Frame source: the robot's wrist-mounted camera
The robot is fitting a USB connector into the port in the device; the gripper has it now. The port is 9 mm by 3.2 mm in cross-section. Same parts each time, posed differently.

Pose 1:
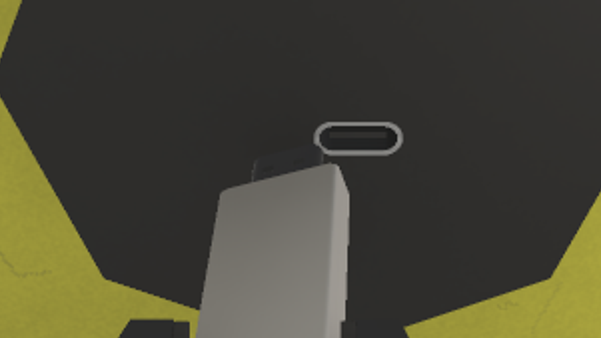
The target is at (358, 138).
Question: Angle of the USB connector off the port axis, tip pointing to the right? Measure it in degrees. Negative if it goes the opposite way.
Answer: 2

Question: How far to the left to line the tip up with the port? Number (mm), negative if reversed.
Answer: -8.1

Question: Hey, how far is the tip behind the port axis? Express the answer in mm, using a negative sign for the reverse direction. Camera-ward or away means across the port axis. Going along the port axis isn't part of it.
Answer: 1.6

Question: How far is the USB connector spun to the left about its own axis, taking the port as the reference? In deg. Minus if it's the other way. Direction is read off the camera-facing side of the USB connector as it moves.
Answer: 18
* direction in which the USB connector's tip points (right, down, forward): [0.04, -0.43, 0.90]

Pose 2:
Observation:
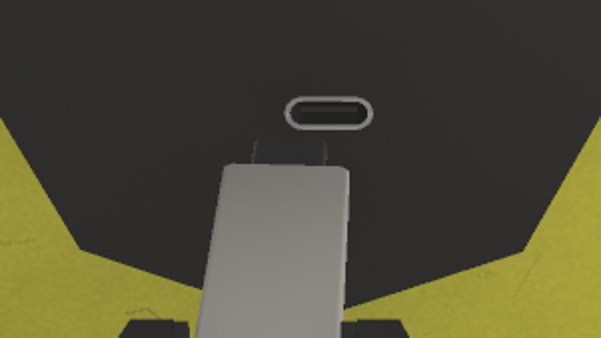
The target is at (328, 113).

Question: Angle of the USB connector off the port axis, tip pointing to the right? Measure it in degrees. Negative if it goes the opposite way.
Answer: 2

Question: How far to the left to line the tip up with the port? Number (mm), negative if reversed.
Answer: -4.2

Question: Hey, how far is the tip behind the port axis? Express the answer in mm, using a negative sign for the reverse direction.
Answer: 2.1

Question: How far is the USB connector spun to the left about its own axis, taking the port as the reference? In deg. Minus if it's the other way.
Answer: -1
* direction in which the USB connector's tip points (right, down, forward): [0.05, -0.48, 0.88]

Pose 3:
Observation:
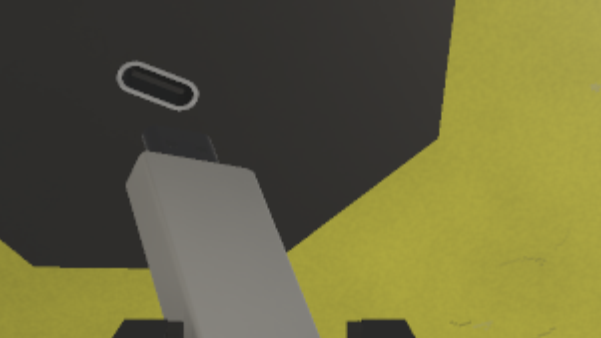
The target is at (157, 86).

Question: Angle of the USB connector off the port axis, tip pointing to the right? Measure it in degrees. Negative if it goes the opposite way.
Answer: -13

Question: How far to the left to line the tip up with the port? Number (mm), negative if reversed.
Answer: 2.4

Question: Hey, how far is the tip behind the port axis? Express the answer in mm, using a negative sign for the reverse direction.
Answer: -0.6

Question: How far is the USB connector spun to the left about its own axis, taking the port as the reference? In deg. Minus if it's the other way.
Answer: 2
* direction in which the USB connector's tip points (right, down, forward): [-0.29, -0.51, 0.81]

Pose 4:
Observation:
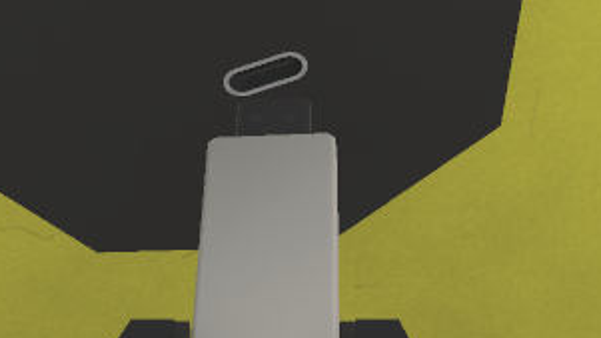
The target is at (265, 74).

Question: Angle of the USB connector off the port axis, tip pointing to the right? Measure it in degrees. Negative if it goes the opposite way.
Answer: 5

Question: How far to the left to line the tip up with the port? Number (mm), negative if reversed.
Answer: 0.7

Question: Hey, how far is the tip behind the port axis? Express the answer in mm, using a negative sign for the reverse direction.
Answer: -2.0

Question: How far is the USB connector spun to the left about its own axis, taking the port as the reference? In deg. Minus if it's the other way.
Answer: -16
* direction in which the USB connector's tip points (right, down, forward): [0.00, -0.62, 0.78]

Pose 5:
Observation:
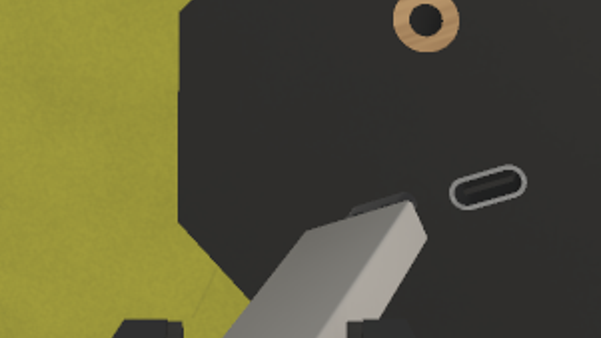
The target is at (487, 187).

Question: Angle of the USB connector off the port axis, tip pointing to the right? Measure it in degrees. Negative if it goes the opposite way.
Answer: 6

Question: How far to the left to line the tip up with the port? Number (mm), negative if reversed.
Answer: -11.1

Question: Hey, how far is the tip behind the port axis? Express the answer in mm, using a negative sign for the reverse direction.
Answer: -1.7

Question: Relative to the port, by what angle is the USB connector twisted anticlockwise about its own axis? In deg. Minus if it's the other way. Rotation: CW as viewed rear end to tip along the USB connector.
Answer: 3
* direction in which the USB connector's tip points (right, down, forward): [0.33, -0.26, 0.91]

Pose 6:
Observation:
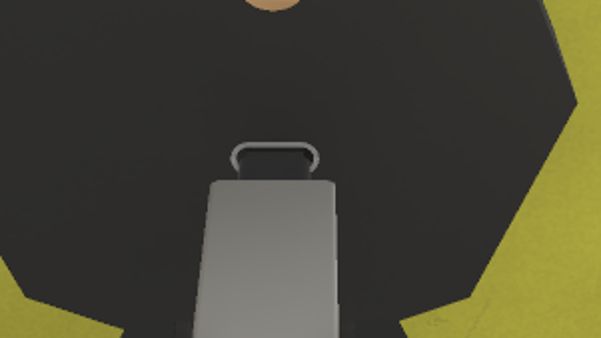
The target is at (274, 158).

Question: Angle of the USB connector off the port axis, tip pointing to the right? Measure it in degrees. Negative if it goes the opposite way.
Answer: 0

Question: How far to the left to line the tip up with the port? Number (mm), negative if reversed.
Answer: 0.0

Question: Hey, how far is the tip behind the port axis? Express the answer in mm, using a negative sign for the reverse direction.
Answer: 0.0

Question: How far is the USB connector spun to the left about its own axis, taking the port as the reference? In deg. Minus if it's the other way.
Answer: 0
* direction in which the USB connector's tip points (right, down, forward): [0.00, -0.41, 0.91]

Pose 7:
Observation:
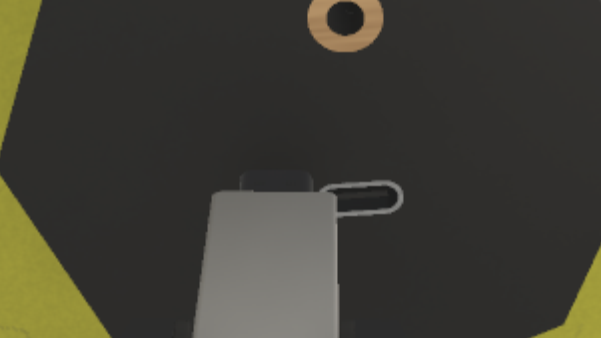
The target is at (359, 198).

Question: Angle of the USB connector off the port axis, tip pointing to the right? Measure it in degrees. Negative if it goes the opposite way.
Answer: 0

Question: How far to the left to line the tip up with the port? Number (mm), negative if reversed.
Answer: -9.7

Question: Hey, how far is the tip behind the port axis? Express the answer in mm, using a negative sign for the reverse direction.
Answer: -2.8

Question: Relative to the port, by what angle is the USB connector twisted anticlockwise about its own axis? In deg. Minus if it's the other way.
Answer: -5
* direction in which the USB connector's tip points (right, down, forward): [0.00, -0.35, 0.94]

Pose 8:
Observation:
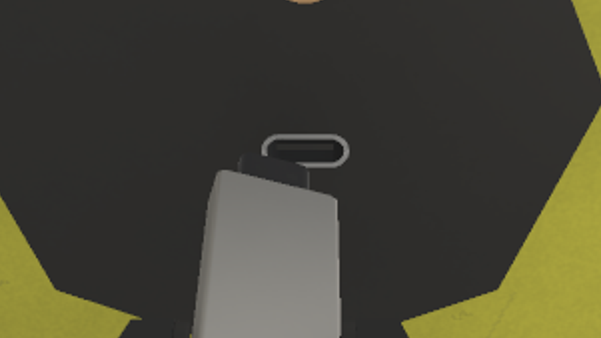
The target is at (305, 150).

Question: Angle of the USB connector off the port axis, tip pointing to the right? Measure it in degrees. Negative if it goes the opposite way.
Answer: 0

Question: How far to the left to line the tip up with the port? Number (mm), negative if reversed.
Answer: -3.5

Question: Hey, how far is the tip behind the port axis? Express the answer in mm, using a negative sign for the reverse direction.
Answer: 0.8

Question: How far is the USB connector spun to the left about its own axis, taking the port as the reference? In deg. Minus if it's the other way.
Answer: -16
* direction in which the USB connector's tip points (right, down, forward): [0.00, -0.40, 0.92]
